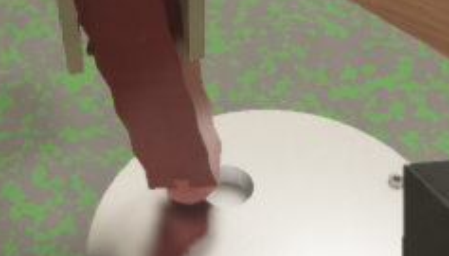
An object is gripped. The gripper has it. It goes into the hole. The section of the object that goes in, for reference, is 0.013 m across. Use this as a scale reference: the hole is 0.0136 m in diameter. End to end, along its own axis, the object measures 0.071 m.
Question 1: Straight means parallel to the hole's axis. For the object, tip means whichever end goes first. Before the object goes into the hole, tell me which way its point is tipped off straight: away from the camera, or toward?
Away
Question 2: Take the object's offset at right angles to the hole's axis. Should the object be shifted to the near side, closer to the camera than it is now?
No
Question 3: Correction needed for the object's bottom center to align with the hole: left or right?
Right
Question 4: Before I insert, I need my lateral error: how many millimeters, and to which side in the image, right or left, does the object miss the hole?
8.8 mm, left
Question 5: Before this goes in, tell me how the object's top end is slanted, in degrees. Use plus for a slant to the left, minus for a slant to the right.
+10°
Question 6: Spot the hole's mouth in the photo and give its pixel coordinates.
(226, 186)
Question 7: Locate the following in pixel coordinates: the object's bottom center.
(191, 182)
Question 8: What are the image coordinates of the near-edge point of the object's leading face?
(191, 203)
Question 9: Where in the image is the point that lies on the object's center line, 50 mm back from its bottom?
(141, 38)
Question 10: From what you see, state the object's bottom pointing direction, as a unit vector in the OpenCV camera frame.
[0.19, 0.48, 0.86]
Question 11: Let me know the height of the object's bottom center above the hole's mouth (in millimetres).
4.1 mm
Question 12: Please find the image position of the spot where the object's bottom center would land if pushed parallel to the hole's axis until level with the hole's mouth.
(191, 193)
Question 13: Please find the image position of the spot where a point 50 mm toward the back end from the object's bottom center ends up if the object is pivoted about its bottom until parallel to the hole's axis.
(188, 25)
